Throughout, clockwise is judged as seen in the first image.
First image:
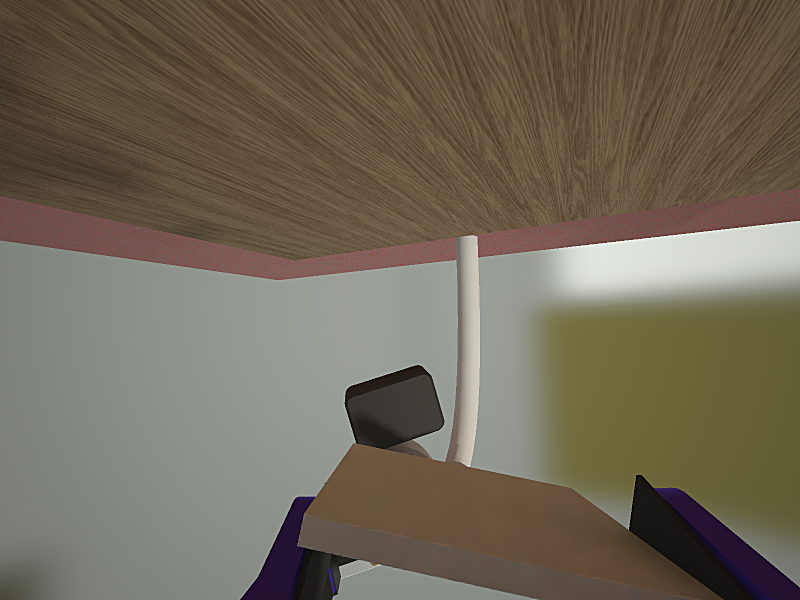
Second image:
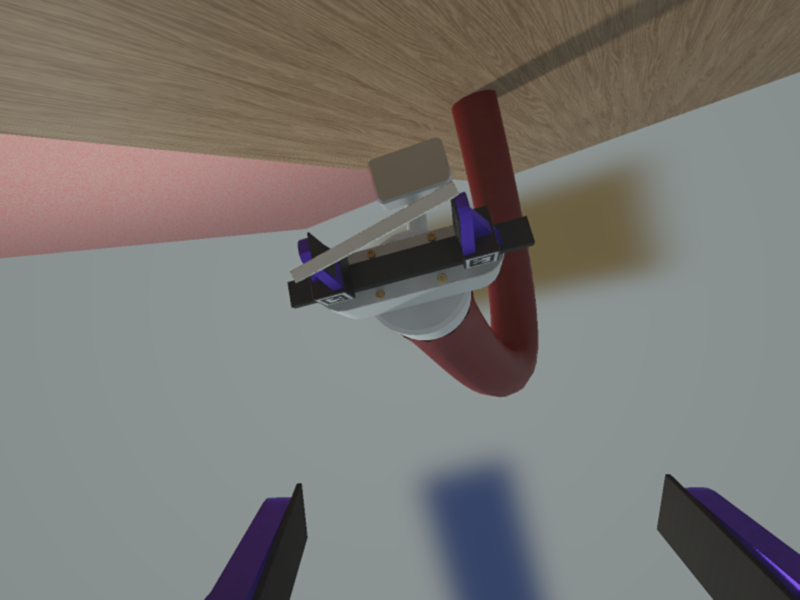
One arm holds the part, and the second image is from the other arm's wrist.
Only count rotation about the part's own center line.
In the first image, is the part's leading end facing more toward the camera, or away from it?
away
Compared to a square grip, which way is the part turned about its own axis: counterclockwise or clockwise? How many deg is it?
clockwise, 12°
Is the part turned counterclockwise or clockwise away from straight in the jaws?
clockwise
